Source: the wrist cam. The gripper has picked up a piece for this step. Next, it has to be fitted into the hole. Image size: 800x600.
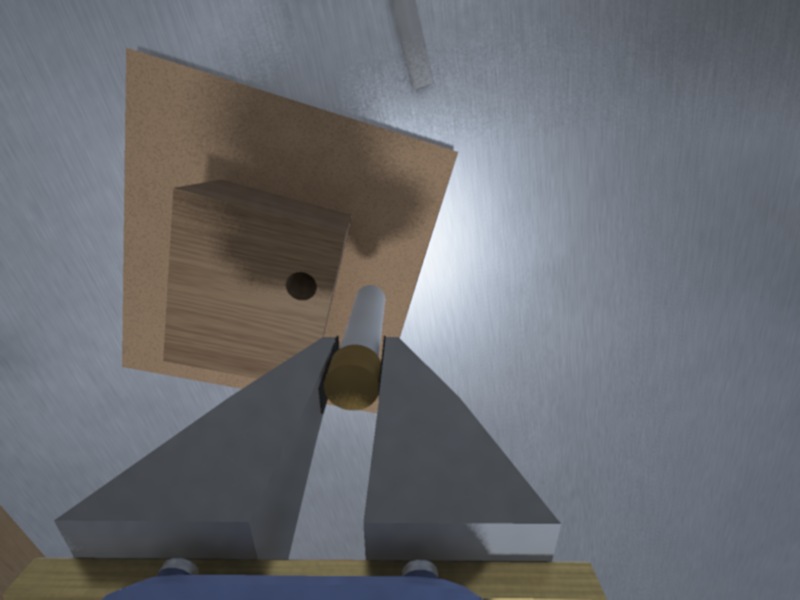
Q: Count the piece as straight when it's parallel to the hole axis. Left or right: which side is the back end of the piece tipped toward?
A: Left
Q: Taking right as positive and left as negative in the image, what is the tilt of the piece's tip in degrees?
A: 4°
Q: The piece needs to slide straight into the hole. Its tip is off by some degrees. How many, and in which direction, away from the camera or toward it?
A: 2 degrees, toward the camera.
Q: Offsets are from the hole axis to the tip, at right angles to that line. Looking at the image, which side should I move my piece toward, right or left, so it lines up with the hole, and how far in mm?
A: Left, 31 mm
